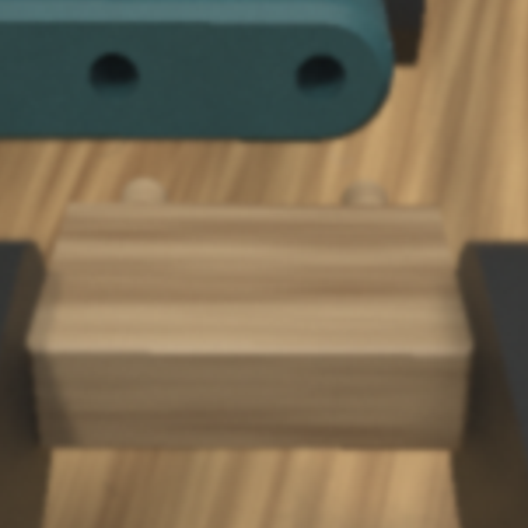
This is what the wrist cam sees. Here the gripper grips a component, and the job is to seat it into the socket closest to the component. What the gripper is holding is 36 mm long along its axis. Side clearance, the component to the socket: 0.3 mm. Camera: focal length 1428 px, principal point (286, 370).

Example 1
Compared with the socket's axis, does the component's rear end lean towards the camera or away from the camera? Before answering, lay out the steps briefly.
If it were straight, the component would be seen about 29° from end-on
It's seen about 24° from end-on
Its rear end leans 29 - 24 = 5° towards the camera, so its leading end points away from the camera
=> towards

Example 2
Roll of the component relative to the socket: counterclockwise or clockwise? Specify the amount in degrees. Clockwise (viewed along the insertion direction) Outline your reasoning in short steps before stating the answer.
Across its leading end, its midline runs from (122, 197) to (386, 199)
Matched to the socket, that would run from (122, 197) to (386, 199)
So it's rolled about 0°
=> 0 degrees

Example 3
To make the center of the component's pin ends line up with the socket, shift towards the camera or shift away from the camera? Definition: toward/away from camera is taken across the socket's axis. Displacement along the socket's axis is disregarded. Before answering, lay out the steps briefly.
Leading end at (255, 198), socket at (217, 77)
Gap along the axis ≈ 13.9 mm
Pushed straight in, it lands at (255, 131)
Its miss has a component of 53.2 px away from the camera
Scale that way ≈ 9.1 px/mm
Offset = 53.2 / 9.1 = 5.8 mm
=> towards

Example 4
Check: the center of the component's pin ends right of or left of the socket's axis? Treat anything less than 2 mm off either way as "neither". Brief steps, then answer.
Leading end at (255, 198), socket at (217, 77)
Gap along the axis ≈ 13.9 mm
Pushed straight in, it lands at (255, 131)
Its miss has a component of 39.1 px right
Scale that way ≈ 9.92 px/mm
Offset = 39.1 / 9.92 = 3.9 mm
=> right
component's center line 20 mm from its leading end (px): (252, 297)
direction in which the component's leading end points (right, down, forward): [-0.01, -0.51, 0.86]
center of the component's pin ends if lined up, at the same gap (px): (214, 140)
